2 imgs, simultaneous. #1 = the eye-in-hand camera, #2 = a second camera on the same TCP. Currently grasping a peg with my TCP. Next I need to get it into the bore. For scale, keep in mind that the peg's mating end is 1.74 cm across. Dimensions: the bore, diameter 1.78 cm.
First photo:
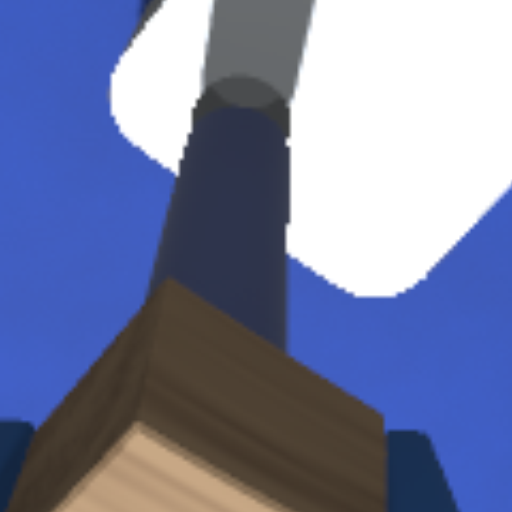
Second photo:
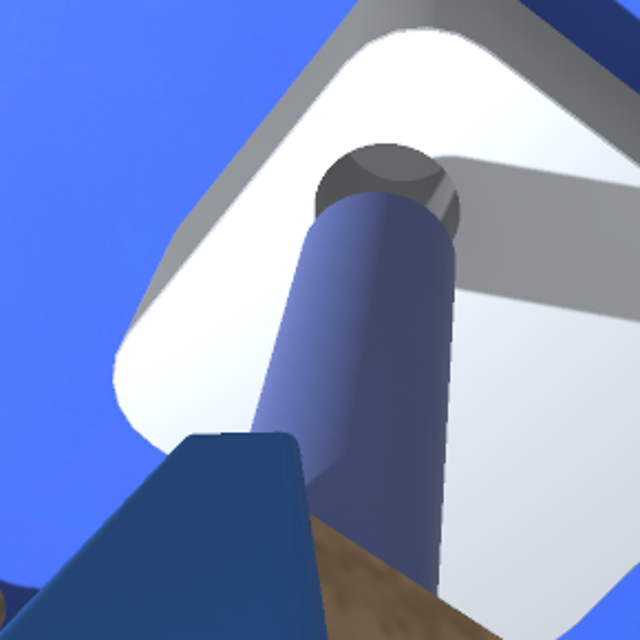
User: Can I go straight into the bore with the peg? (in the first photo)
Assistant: Yes. It's lined up and straight, so slide it straight in.
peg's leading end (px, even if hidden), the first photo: (237, 153)
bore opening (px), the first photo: (241, 123)
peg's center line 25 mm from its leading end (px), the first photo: (227, 225)
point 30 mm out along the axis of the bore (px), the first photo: (230, 201)
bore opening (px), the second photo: (387, 211)
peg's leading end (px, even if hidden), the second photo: (379, 257)
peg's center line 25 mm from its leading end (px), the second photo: (360, 371)
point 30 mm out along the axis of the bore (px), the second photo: (366, 332)
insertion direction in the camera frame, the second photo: [0.01, -0.36, 0.93]
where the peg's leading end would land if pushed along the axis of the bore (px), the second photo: (387, 211)
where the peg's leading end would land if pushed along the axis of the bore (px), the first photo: (241, 123)

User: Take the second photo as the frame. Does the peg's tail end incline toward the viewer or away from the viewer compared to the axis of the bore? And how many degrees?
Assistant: 0 degrees
